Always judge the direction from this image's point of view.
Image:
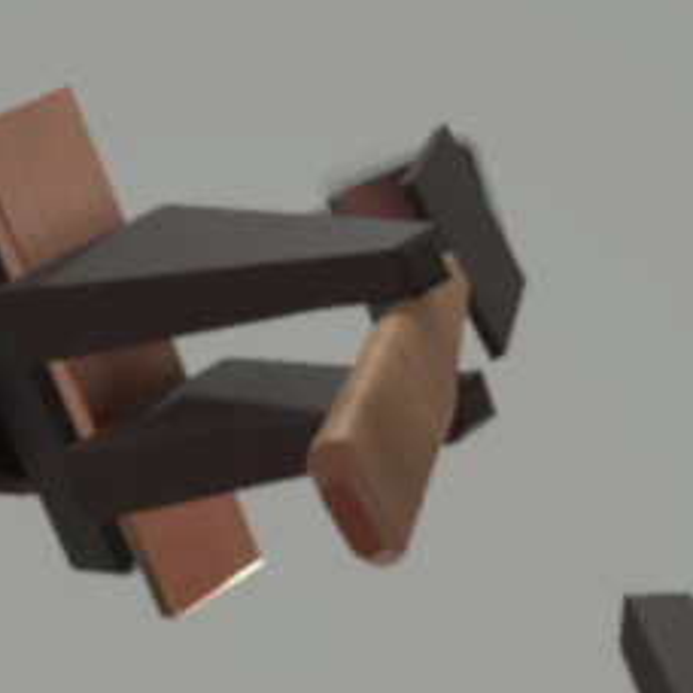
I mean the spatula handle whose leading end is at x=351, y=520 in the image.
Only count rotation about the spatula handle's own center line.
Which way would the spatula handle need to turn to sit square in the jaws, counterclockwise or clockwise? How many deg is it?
Clockwise, 9°
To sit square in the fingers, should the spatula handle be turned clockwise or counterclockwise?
Clockwise
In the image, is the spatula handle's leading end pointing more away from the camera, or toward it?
Toward
